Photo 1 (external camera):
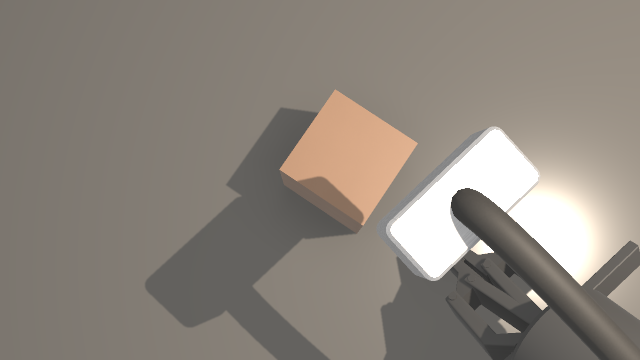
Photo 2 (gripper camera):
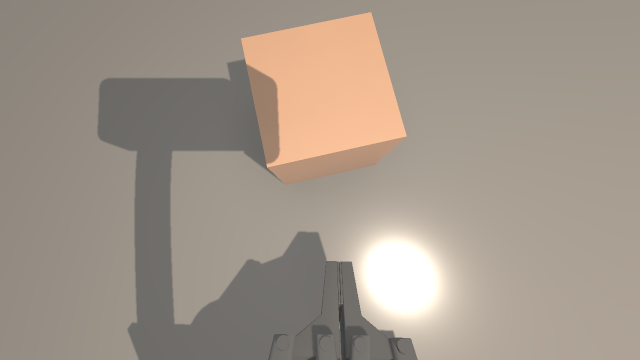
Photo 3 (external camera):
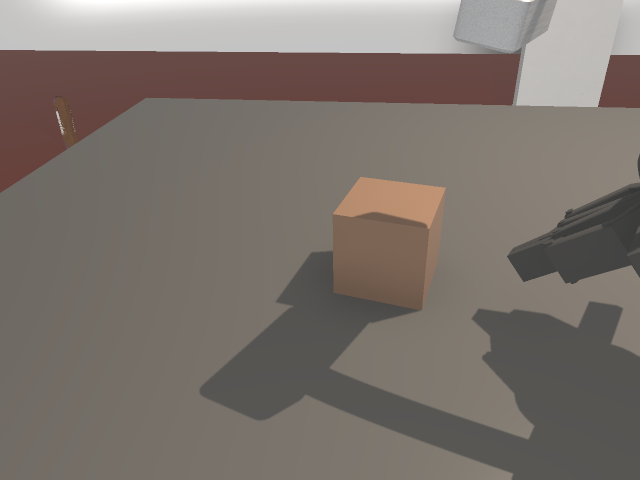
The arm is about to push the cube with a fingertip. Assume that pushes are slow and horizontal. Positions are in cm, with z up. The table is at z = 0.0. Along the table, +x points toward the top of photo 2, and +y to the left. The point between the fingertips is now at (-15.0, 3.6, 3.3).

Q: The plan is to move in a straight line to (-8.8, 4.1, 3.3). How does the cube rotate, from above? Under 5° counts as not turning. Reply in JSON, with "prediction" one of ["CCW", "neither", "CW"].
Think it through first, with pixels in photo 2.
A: The push goes from (337, 271) to (325, 146).
In photo 2, it goes mostly up.
The center of mass is at (320, 113).
The push's line passes through the center of mass.
Pushing up, through the center of mass, slides it with almost no turn.
Answer: {"prediction": "neither"}

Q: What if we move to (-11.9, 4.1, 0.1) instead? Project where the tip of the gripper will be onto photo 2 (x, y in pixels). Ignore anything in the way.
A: (324, 209)

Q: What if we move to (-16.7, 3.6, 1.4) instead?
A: (335, 295)

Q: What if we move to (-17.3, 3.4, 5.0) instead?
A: (344, 339)

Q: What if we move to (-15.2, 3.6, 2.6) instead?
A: (336, 272)
